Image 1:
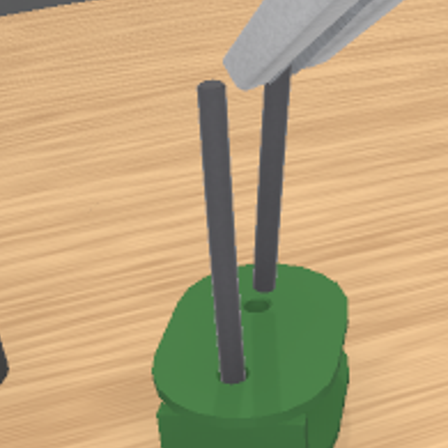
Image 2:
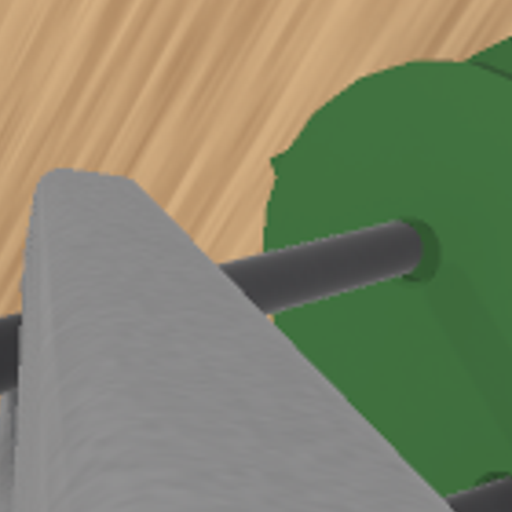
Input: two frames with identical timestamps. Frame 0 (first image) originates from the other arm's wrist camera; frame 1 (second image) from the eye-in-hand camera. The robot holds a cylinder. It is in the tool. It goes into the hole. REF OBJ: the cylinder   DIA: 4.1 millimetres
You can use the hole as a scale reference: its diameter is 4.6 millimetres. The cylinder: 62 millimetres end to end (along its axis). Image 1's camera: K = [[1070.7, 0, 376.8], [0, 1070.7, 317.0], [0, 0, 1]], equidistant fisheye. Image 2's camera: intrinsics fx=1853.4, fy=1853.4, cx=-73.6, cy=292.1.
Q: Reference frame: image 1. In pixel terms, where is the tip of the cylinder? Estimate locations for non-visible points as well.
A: (263, 287)

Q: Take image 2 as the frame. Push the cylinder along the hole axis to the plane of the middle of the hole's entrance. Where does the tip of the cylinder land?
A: (424, 244)

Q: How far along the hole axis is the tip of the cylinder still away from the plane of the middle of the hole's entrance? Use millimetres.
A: 3.6 mm

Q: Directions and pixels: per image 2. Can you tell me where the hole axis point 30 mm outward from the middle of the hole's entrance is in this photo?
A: (161, 288)

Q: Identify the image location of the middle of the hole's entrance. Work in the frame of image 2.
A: (409, 252)

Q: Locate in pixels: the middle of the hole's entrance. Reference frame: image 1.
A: (256, 304)

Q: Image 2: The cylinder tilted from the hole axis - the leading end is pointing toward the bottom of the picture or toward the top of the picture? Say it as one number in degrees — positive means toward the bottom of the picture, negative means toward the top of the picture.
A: -3

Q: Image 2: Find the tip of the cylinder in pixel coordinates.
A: (399, 247)

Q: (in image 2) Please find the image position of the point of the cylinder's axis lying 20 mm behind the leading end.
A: (271, 282)

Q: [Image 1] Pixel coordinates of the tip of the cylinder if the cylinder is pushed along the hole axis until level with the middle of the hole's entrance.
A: (264, 304)

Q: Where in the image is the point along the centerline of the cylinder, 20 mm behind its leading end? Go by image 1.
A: (269, 190)

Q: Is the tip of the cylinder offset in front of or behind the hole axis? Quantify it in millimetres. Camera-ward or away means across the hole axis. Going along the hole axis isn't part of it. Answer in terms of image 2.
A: 1.4 mm in front

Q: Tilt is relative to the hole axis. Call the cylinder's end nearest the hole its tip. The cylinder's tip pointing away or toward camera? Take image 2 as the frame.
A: away

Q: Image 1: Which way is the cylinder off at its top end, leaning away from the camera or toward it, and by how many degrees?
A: Toward the camera, 6°

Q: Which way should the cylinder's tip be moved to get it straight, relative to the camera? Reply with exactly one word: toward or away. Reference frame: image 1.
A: toward
